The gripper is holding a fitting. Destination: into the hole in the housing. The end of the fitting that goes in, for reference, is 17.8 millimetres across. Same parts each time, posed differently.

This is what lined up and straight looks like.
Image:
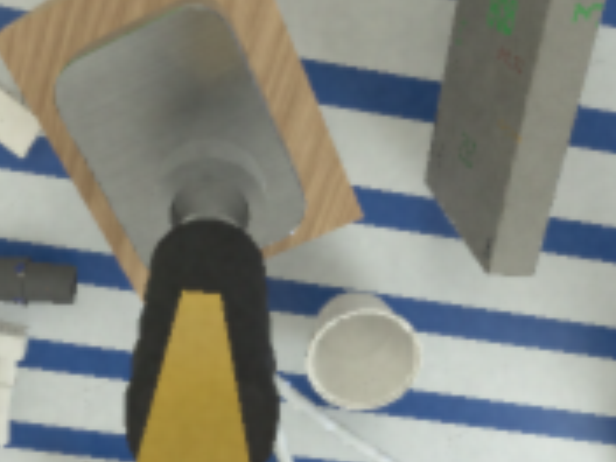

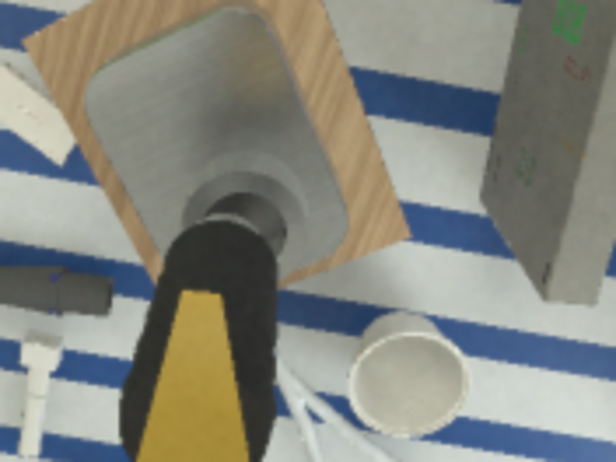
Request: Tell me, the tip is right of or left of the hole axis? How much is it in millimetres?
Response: Left, 4 mm

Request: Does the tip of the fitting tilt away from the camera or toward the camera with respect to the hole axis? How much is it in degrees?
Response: 0°

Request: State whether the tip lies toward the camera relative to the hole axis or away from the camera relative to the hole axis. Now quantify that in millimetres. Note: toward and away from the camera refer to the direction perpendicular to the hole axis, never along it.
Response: Away, 2 mm

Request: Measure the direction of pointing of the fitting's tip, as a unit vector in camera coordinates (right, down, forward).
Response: [0.05, -0.46, 0.88]

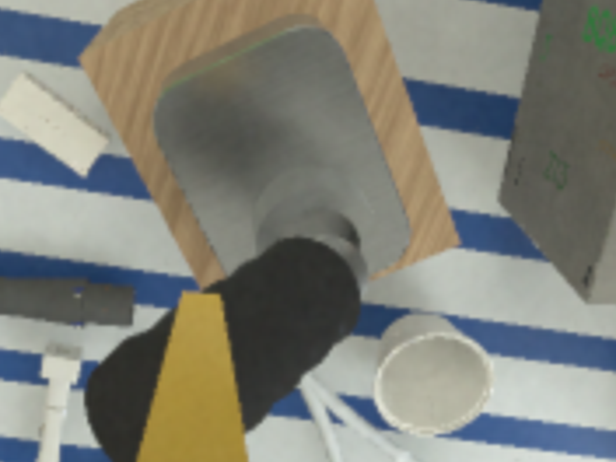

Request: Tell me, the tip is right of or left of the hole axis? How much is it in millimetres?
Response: Right, 2 mm

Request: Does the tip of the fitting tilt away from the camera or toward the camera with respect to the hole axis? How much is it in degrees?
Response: Away, 12°

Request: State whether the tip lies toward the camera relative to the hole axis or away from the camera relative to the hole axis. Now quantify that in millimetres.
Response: Away, 1 mm

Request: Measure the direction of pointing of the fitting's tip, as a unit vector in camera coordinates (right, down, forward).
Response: [0.48, -0.37, 0.80]

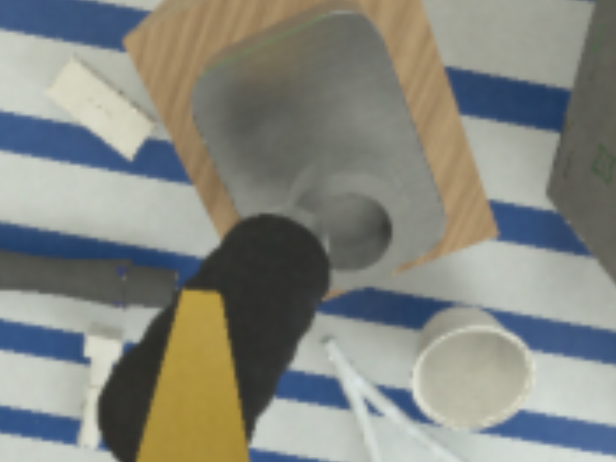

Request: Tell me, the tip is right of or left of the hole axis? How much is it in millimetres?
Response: Left, 13 mm

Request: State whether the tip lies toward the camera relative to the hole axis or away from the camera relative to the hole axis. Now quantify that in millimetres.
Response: Toward, 4 mm

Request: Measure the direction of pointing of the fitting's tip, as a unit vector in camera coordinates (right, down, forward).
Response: [0.32, -0.48, 0.82]

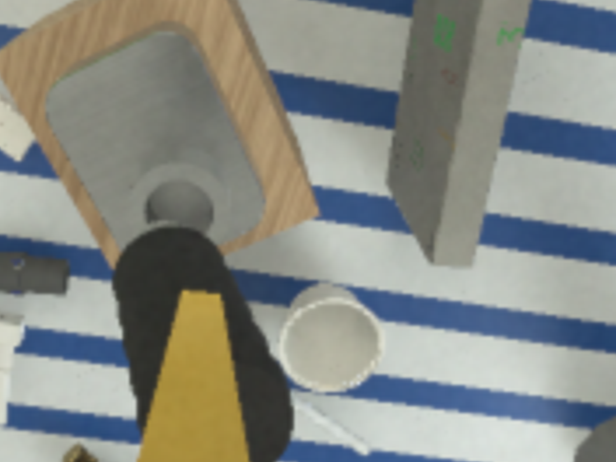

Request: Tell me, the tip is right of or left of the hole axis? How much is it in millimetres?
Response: Left, 3 mm

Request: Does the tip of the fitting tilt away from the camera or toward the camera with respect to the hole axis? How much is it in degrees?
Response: Away, 4°

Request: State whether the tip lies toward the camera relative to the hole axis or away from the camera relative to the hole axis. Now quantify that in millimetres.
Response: Toward, 8 mm

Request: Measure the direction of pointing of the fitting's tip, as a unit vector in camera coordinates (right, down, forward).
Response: [-0.21, -0.43, 0.88]

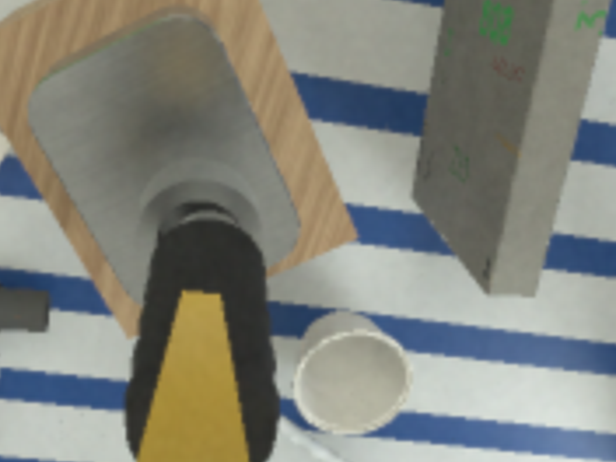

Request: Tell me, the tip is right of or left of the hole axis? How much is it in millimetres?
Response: Right, 2 mm

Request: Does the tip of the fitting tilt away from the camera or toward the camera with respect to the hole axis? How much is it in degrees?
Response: Toward, 1°

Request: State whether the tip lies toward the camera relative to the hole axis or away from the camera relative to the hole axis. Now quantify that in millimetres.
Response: 0 mm

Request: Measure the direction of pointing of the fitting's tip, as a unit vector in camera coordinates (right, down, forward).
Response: [-0.02, -0.47, 0.88]

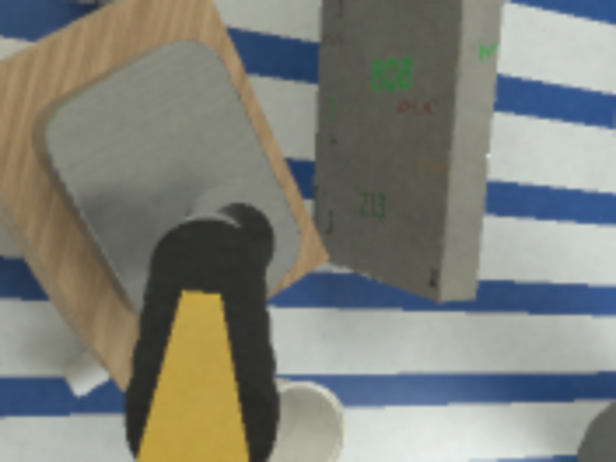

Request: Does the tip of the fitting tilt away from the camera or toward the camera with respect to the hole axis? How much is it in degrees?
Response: Away, 14°

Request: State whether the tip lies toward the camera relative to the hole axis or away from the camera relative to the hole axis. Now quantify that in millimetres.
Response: Toward, 8 mm

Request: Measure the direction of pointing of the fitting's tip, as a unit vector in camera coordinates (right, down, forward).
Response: [-0.02, -0.47, 0.88]

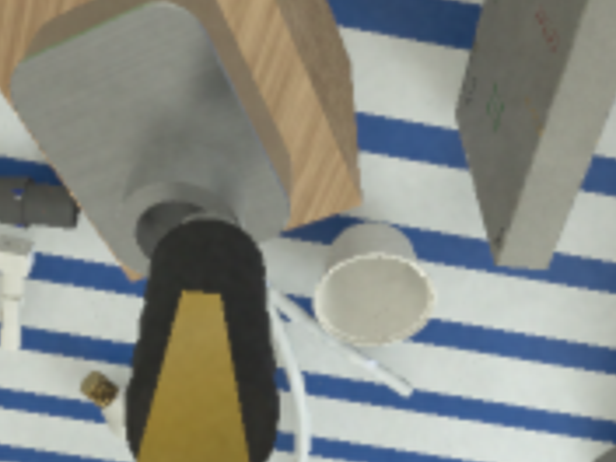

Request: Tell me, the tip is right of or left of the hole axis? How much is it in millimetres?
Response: Right, 7 mm

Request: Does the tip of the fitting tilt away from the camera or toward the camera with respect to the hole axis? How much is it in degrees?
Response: Away, 15°

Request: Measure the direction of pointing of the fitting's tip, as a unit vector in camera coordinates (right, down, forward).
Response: [-0.02, -0.47, 0.88]
